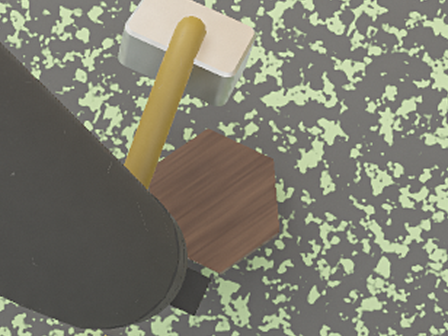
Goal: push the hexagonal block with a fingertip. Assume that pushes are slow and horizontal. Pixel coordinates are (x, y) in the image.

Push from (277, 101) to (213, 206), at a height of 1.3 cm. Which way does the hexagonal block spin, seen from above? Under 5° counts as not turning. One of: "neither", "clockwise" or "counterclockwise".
neither
